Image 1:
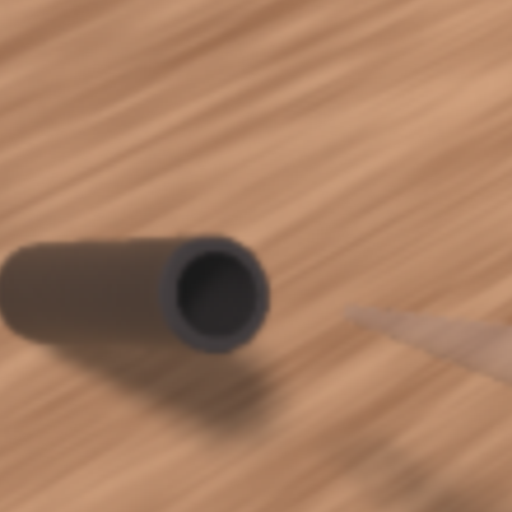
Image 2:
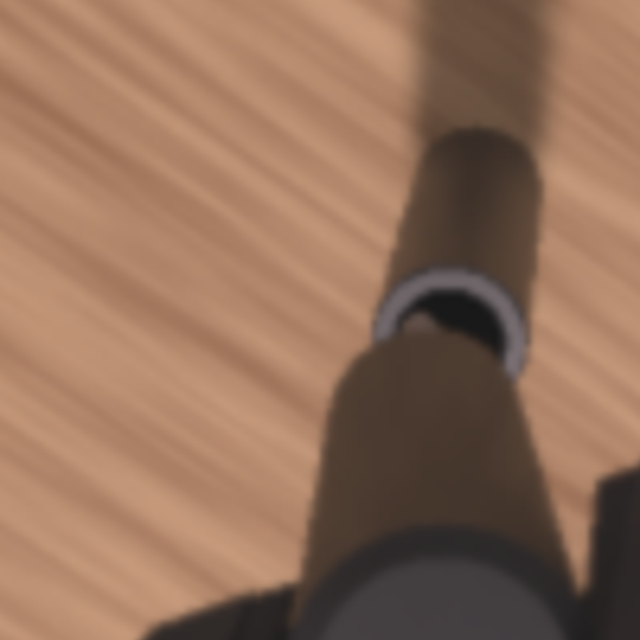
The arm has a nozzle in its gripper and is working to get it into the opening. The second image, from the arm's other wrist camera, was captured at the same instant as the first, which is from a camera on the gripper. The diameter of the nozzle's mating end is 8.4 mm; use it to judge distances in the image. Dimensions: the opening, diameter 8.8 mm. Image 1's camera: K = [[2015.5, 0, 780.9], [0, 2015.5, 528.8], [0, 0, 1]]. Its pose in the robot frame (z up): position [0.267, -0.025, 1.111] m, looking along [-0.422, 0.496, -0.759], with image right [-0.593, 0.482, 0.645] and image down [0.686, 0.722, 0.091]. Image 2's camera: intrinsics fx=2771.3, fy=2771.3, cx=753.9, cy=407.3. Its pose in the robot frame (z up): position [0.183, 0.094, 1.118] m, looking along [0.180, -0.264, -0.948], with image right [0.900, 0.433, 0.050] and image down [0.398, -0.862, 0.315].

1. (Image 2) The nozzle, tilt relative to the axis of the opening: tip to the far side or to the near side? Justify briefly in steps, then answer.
If it were straight, the nozzle would be seen about 17° from end-on
It's seen about 7° from end-on
Its tail end leans 17 - 7 = 10° to the near side, so its tip points to the far side
Answer: Far side
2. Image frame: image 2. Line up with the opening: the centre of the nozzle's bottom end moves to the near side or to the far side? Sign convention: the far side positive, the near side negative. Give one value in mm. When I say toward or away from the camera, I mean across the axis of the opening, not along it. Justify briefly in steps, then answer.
Image 2: tip at [419, 325], opening at [449, 342]
Image 1: tip at [350, 313], opening at [217, 294]
Let g be the gap along the axis, d the offset away from image 2's camera, and s the offset to the right in image 2
s ≈ -2.4 mm
In image 2 it looks -0.8 mm out along the axis: 0.3 g + 0.95 d + 0.02 s = -0.8
In image 1 it looks 12.5 mm out along the axis: 0.42 g - 0.72 d - 0.56 s = 12.5
Solving: g = 16.4 mm, d = -6.0 mm
Answer: 6.0
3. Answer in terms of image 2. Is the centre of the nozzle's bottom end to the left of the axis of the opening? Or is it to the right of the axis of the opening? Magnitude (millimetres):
2.4 mm left
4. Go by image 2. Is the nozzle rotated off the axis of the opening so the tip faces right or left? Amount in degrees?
2° left
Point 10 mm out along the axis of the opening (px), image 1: [261, 294]
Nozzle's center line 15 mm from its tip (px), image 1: [445, 338]
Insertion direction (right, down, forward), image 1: [-0.65, -0.09, 0.76]
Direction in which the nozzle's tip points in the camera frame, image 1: [-0.73, -0.22, 0.65]
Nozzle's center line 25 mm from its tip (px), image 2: [422, 372]
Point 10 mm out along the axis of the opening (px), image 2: [442, 382]
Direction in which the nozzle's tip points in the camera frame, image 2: [-0.13, -0.14, 0.98]
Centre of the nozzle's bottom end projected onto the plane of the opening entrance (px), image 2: [433, 262]
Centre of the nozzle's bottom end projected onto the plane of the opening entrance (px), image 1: [273, 312]
